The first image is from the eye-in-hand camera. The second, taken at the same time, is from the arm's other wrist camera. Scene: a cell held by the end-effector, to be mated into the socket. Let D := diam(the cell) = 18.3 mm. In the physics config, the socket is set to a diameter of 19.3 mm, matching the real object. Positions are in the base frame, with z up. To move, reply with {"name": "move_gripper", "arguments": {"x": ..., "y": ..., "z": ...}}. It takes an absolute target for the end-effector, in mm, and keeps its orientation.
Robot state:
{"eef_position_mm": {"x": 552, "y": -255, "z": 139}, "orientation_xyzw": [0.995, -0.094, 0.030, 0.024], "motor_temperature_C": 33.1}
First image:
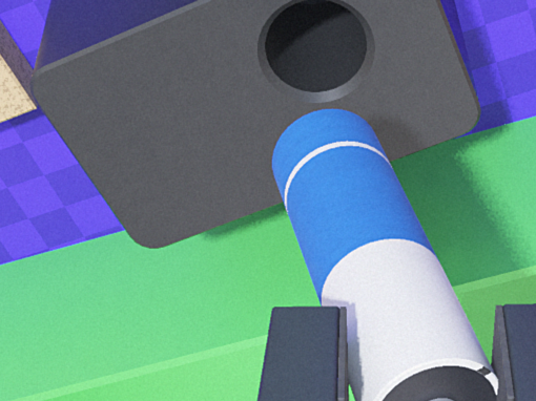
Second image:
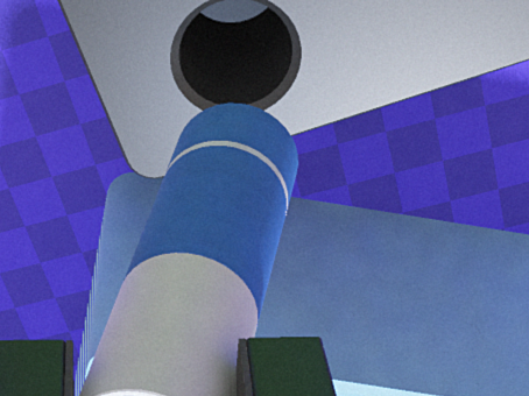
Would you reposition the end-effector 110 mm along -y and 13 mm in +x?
{"name": "move_gripper", "arguments": {"x": 565, "y": -365, "z": 139}}
